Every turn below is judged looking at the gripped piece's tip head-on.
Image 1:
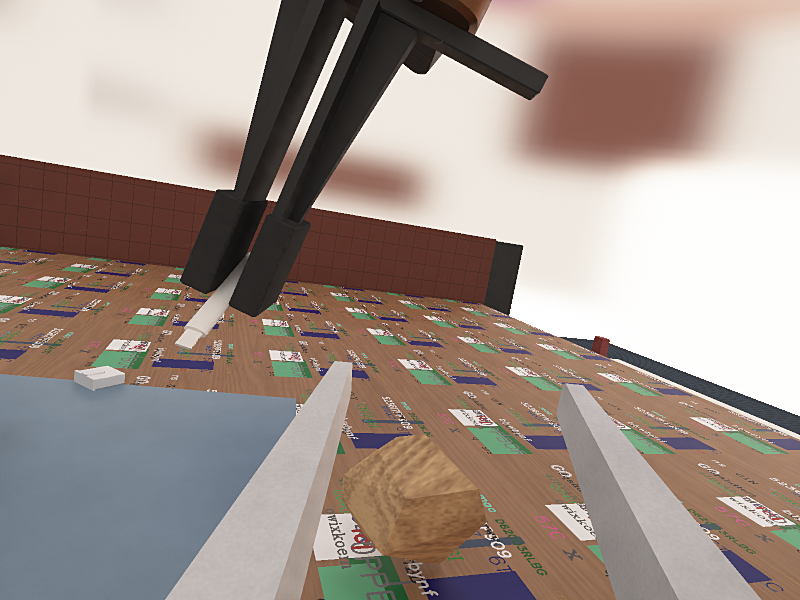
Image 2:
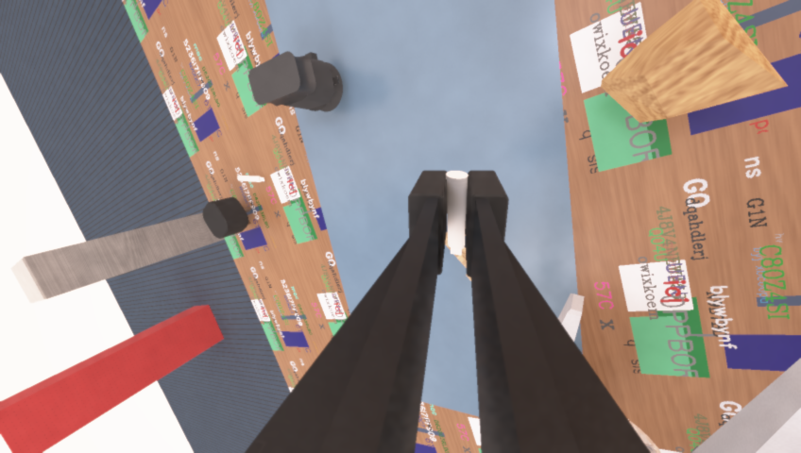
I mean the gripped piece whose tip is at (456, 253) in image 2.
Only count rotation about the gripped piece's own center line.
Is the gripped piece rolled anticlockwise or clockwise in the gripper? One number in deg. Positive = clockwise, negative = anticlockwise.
-9.4
